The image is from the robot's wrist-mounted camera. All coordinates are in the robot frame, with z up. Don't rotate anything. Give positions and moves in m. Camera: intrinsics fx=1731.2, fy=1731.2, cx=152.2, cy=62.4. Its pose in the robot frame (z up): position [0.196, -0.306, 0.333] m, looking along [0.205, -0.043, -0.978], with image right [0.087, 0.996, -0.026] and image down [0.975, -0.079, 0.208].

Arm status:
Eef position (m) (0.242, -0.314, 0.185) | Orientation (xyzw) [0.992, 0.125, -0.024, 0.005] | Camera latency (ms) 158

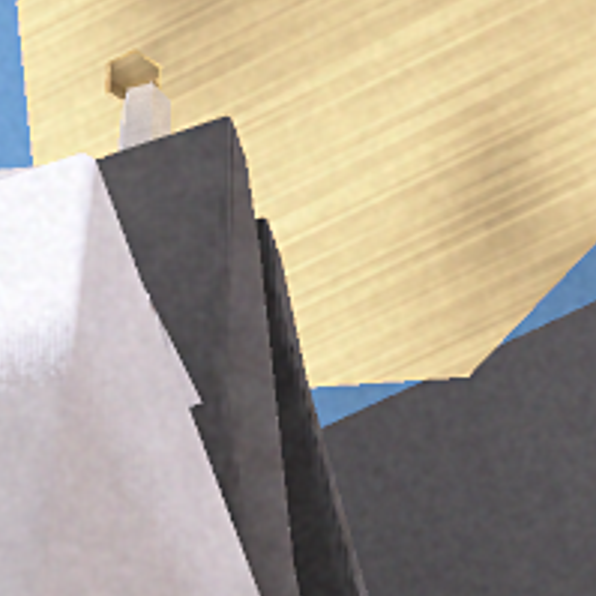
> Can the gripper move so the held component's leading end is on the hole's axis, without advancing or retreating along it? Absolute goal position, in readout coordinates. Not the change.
(0.241, -0.316, 0.185)
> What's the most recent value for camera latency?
158 ms
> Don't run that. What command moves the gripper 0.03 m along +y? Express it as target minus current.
(0.000, 0.030, 0.000)
